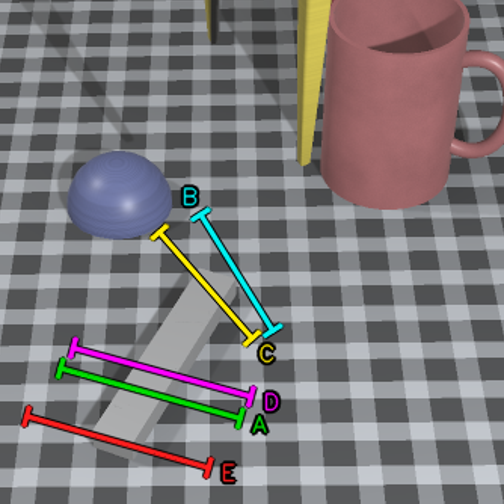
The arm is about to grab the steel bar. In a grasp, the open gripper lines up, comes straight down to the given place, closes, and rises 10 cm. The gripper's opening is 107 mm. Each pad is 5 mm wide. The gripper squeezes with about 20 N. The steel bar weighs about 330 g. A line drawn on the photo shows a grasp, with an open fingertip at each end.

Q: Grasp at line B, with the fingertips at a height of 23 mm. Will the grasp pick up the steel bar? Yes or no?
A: No
